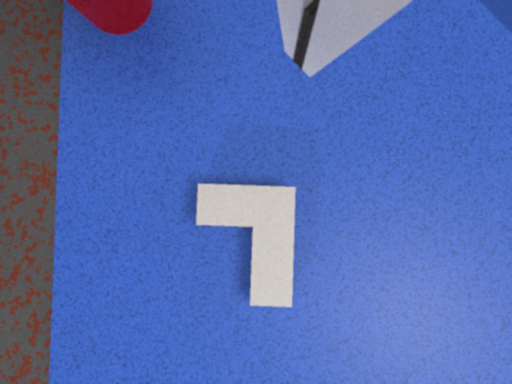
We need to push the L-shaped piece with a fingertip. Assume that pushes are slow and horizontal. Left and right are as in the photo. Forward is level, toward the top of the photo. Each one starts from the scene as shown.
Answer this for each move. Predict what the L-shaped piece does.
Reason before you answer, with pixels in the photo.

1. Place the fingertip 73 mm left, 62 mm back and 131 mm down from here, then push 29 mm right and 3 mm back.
Center of mass: [257, 232]
Path: [173, 223] to [217, 227]
Looking along the push, its line passes 1 mm left of the center of mass.
That leaves almost no lever to turn it.
Answer: It slides along with almost no turn.

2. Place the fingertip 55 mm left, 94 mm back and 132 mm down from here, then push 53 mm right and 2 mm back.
Center of mass: [257, 232]
Path: [200, 271] to [280, 274]
Looking along the push, its line passes 27 mm right of the center of mass.
Pushing on the right turns it counterclockwise.
Answer: It slides, and turns counterclockwise by about 30° (seen from above).

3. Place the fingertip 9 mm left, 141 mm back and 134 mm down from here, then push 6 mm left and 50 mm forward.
Center of mass: [257, 232]
Path: [270, 344] to [261, 268]
The line of the push goes through the center of mass.
That leaves almost no lever to turn it.
Answer: It slides along with almost no turn.

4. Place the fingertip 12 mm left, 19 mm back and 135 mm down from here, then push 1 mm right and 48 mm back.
Center of mass: [257, 232]
Path: [265, 160] to [267, 230]
Looking along the push, its line passes 7 mm left of the center of mass.
Pushing on the left turns it clockwise.
Answer: It slides, and turns clockwise by about 25° (seen from above).

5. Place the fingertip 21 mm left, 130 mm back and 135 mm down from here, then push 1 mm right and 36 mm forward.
Center of mass: [257, 232]
Path: [251, 327] to [253, 272]
Looking along the push, its line passes 2 mm left of the center of mass.
That leaves almost no lever to turn it.
Answer: It slides along with almost no turn.

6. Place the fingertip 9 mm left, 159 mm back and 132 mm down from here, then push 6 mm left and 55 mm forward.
Center of mass: [257, 232]
Path: [270, 372] to [261, 287]
Looking along the push, its line passes 1 mm left of the center of mass.
That leaves almost no lever to turn it.
Answer: It slides along with almost no turn.
